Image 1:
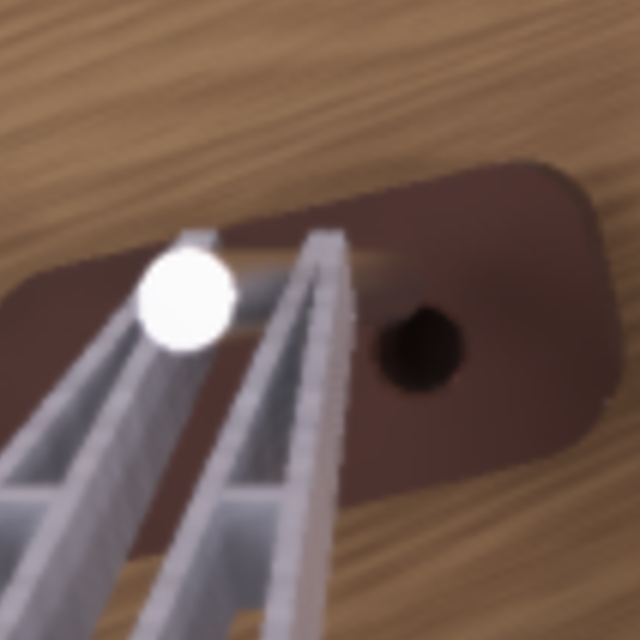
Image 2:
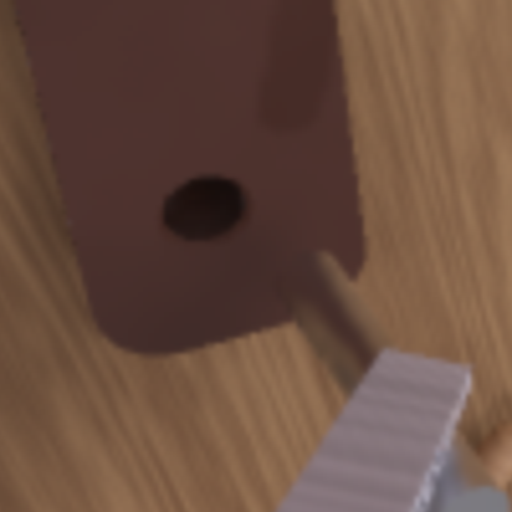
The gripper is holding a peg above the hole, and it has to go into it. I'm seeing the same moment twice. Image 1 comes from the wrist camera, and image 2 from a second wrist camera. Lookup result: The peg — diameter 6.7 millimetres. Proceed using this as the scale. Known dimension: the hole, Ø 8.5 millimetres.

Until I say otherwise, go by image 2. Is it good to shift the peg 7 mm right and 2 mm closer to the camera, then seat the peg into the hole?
Not yet. That move goes the wrong way. Swing the peg's back end 6° left and 6° farther from the camera, pivoting on its tip. Shift the peg 7 mm left and 2 mm closer to the camera. Then slide it straight in.
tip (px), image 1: [389, 286]
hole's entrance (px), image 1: [418, 350]
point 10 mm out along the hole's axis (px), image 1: [399, 362]
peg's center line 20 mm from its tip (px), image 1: [311, 291]
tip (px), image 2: [307, 278]
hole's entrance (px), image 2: [205, 212]
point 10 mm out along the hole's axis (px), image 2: [225, 266]
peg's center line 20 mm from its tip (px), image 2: [373, 375]
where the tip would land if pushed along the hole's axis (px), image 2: [276, 204]
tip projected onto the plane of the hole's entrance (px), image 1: [416, 274]
